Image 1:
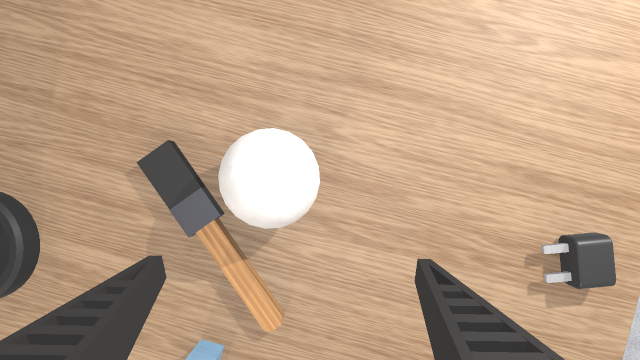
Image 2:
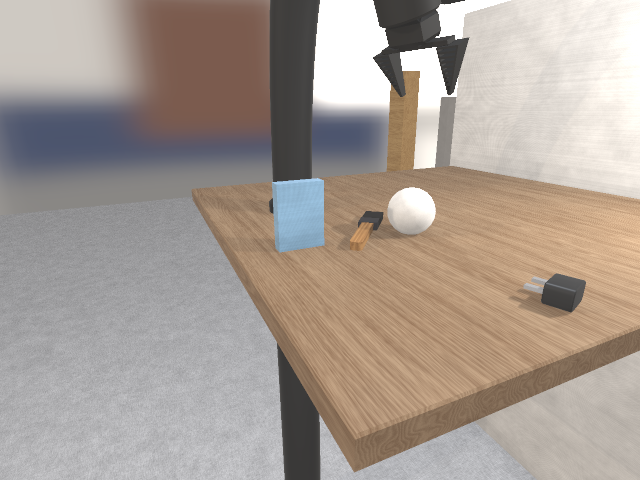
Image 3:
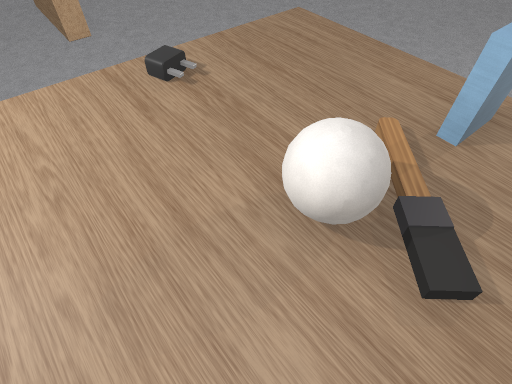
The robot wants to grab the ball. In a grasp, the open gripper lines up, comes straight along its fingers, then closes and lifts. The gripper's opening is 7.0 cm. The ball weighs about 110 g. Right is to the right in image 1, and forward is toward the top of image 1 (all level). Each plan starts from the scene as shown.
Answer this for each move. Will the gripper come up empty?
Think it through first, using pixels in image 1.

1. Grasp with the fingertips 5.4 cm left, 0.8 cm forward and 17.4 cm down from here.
Open fingertips: (192, 201) and (286, 202)
Their height above the table: 2.3 cm
Way in: a finger hits the ball at (282, 220).
Answer: Yes.

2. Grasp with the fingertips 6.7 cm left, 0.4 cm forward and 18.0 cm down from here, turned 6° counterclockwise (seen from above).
Open fingertips: (179, 210) and (270, 201)
Their height above the table: 1.8 cm
Way in: a finger hits the ball at (268, 223).
Answer: Yes.
